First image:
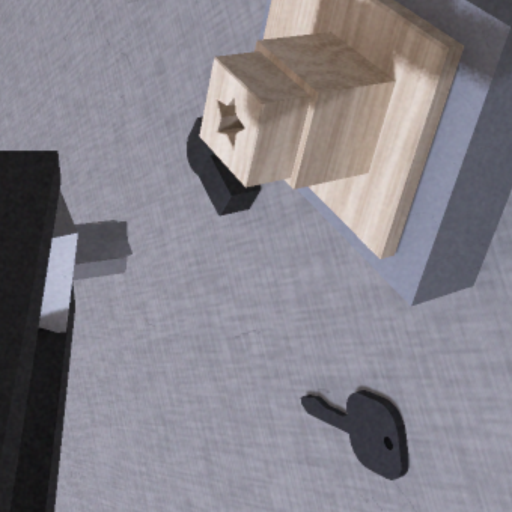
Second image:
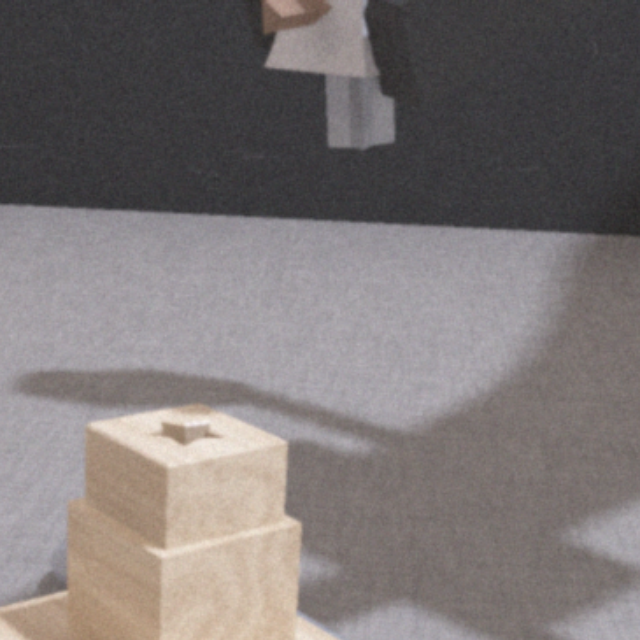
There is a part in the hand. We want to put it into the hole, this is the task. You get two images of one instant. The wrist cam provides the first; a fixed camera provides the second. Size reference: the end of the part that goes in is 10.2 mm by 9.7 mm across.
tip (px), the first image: (123, 243)
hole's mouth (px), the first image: (228, 121)
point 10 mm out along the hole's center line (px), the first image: (192, 127)
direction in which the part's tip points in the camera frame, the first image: [0.92, -0.04, 0.39]
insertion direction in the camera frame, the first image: [0.86, -0.11, 0.49]
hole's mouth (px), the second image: (185, 431)
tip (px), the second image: (360, 143)
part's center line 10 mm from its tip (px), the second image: (358, 77)
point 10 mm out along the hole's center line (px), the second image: (186, 369)
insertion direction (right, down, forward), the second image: [-0.02, 0.95, 0.32]
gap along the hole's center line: 42.2 mm
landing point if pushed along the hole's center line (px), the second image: (342, 401)
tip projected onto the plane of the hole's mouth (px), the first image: (306, 201)
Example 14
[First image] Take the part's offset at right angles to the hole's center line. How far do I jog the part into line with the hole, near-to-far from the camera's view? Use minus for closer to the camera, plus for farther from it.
+24.3 mm
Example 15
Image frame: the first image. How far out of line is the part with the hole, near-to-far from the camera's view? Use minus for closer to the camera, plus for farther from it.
-24.3 mm
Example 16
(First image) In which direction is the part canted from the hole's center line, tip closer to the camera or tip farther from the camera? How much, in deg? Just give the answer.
5.8° closer
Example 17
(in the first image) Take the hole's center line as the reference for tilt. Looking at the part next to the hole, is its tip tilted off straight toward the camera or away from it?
Its tip is tilted off toward the camera.
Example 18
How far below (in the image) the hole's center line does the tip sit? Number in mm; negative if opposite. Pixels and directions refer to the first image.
20.6
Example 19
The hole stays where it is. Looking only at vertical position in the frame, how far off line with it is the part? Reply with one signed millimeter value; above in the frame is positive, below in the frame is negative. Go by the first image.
-20.6 mm
